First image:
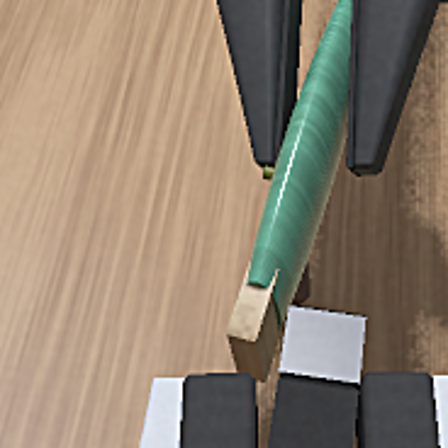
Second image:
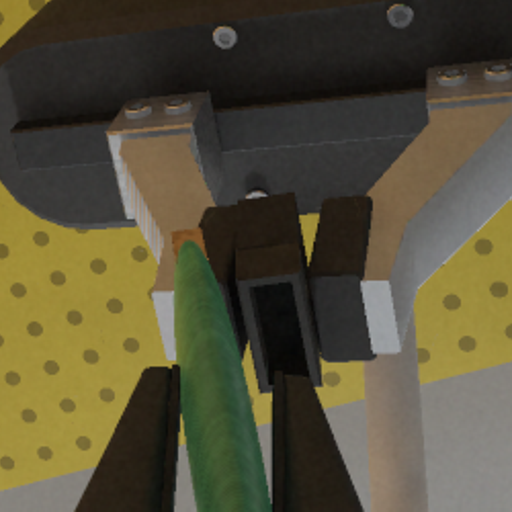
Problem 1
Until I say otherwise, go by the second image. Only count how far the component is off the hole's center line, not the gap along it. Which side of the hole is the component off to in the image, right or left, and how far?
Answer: Left, 11.7 mm

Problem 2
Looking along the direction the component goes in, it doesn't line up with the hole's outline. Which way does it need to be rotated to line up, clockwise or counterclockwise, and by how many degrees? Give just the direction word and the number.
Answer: counterclockwise 5

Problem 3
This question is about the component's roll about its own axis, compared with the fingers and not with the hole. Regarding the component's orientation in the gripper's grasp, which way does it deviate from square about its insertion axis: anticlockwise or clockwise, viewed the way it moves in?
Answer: Anticlockwise

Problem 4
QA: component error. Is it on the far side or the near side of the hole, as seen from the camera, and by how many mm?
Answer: Near side, 8.6 mm

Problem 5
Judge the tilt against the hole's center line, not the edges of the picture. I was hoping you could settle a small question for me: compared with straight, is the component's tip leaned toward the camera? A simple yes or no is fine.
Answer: No

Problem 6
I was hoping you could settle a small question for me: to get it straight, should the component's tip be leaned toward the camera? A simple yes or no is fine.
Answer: Yes

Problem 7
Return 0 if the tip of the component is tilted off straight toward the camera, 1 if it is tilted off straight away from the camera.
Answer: 1

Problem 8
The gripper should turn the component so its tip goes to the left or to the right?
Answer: So the tip goes to the right.

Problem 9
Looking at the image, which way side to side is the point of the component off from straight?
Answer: Left
